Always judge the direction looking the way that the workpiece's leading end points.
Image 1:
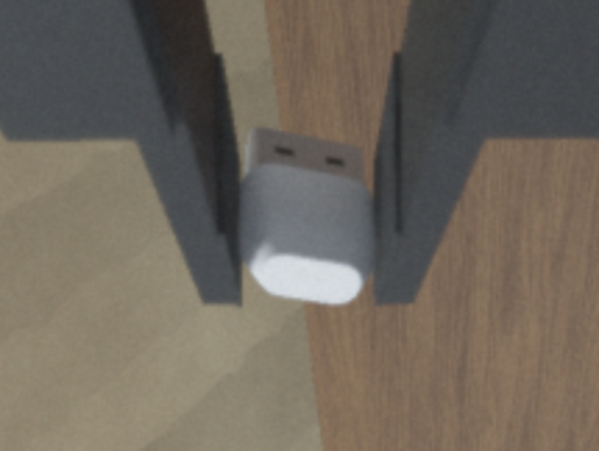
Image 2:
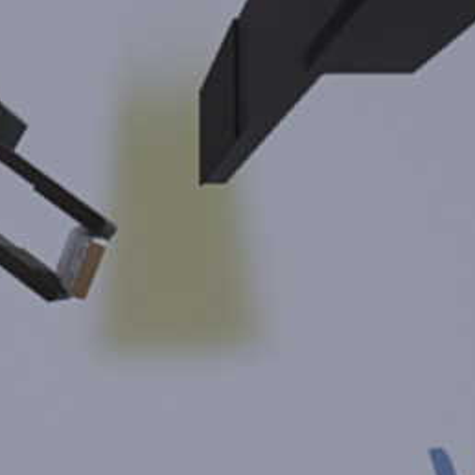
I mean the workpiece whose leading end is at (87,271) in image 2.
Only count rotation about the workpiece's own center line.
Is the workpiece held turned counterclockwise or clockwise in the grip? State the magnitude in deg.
13° clockwise
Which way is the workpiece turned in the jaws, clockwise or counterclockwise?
Clockwise
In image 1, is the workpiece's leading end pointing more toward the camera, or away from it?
Away
